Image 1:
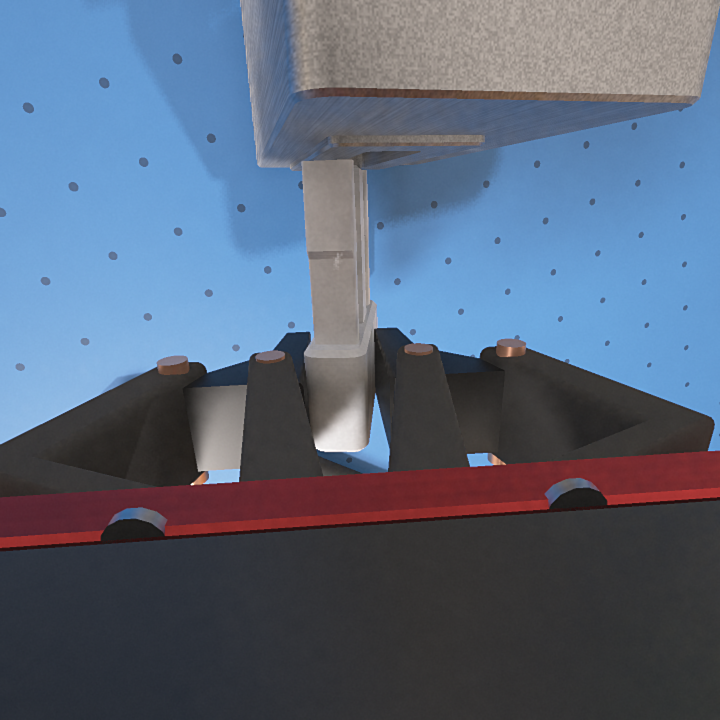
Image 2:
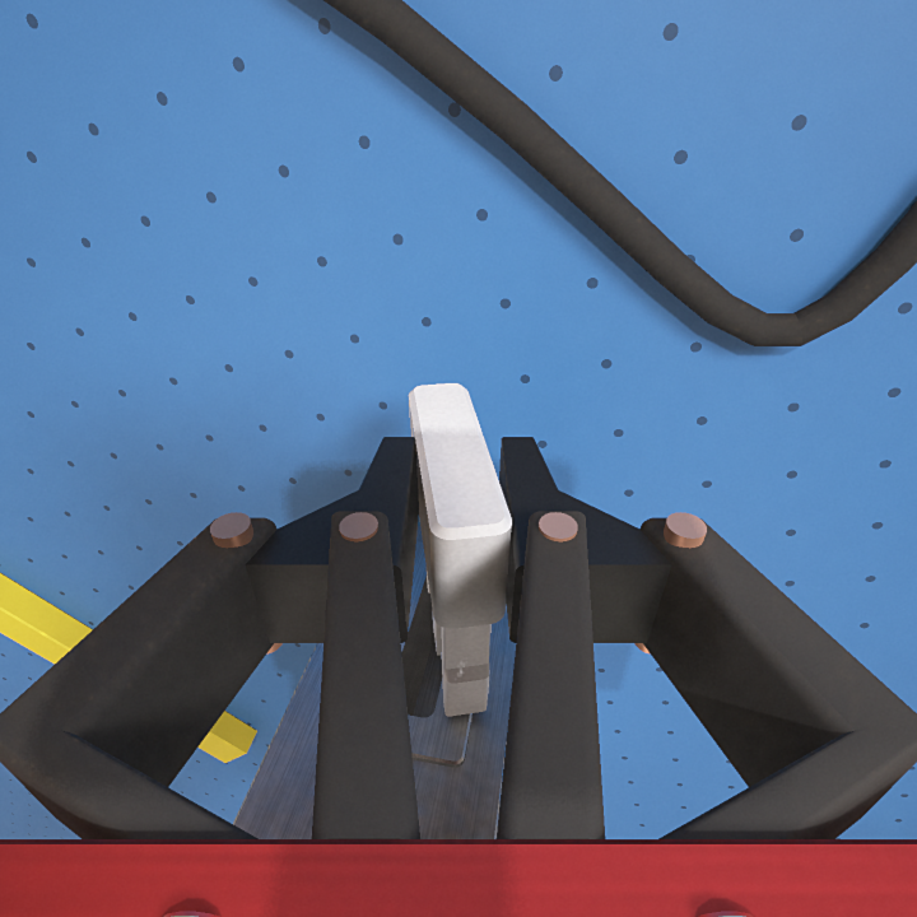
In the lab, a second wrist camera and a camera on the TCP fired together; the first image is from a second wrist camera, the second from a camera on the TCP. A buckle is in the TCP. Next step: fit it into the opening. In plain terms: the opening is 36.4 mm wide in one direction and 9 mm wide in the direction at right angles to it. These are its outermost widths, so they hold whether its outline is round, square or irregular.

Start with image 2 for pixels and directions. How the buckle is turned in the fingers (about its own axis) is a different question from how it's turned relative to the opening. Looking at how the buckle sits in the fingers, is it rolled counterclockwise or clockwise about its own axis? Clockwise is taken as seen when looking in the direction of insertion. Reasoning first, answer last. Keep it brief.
Across its leading end, its midline runs from (435,641) to (472,636)
Square in the fingers, that would run from (434,639) to (472,639)
So it's rolled about 9° counterclockwise
=> Counterclockwise
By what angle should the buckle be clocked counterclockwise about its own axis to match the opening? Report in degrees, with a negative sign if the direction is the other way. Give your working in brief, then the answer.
Across its leading end, its midline runs from (435,641) to (472,636)
Matched to the opening, that would run from (435,636) to (472,642)
So it's rolled about 20° counterclockwise
=> -20
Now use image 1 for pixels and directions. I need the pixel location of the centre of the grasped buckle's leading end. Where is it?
(339,166)
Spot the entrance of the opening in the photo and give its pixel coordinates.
(364,161)
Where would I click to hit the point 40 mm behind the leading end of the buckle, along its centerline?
(349,373)
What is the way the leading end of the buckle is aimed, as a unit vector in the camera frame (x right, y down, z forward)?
[-0.03, -0.94, -0.35]
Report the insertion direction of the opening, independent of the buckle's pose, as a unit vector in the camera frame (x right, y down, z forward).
[-0.03, -0.94, -0.35]
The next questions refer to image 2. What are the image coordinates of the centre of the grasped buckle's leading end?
(453,639)
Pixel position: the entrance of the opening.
(431,631)
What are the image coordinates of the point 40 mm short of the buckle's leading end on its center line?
(452,481)
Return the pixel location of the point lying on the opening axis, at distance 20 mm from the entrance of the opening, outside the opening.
(427,562)
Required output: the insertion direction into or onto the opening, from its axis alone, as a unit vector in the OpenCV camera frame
[0.00, 0.81, 0.59]
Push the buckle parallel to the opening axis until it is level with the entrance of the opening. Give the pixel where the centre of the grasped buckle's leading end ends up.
(453,642)
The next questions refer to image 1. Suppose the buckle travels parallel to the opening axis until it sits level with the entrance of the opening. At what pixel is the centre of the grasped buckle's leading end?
(339,161)
